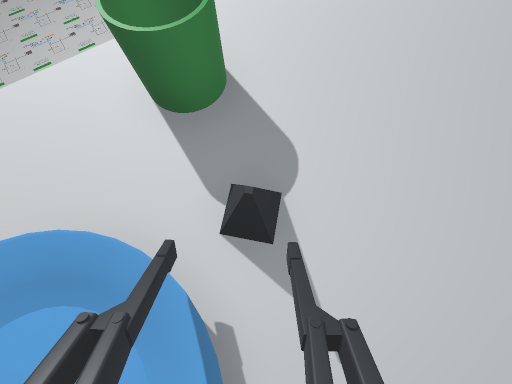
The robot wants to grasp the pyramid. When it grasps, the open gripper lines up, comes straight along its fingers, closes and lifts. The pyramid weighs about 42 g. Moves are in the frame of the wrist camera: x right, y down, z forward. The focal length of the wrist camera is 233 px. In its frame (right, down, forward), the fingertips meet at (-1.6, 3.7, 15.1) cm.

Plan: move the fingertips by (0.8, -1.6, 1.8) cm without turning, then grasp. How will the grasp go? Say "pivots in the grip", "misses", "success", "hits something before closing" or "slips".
slips

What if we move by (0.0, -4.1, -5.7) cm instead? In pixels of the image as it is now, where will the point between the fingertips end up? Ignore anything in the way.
(216, 183)

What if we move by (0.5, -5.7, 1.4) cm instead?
(241, 164)

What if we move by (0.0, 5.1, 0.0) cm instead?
(231, 328)

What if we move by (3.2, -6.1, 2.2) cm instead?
(277, 160)

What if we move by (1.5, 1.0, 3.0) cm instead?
(255, 252)

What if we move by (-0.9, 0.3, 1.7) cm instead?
(220, 247)

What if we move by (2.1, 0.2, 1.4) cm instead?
(263, 247)
